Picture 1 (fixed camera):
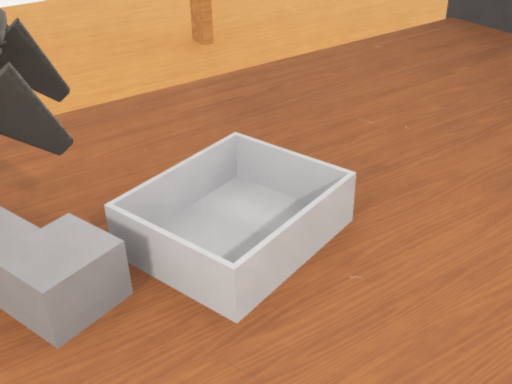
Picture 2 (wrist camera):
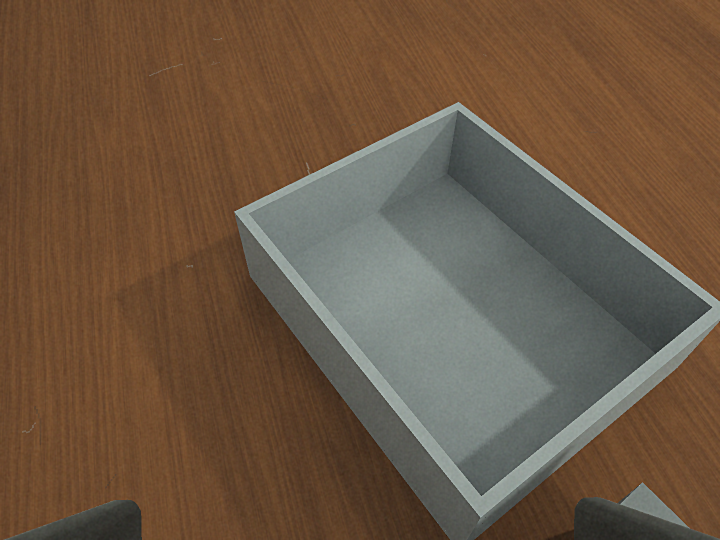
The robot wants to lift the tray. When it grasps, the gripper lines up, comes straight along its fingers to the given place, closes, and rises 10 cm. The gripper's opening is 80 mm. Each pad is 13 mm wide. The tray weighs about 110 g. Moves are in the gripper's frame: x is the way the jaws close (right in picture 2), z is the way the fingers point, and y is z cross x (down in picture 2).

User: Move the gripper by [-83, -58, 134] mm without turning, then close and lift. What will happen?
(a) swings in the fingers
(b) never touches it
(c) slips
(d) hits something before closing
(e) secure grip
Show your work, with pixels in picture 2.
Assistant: Open fingertips: [53, 228] and [251, 227]
Their height above the table: 27 mm
Way in: a finger hits the tray at [256, 239].
Answer: d
